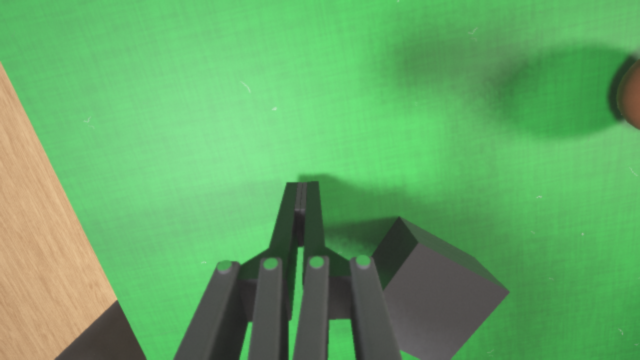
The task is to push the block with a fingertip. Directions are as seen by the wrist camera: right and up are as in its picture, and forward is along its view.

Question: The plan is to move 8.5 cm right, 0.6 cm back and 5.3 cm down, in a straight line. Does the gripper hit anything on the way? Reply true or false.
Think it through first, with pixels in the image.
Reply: Path of the gripper's tip: (303, 199) to (466, 302)
Height above the table: 1.0 cm to 2.9 cm
After 4.0 cm, a finger hits the block at (390, 281).
Answer: true
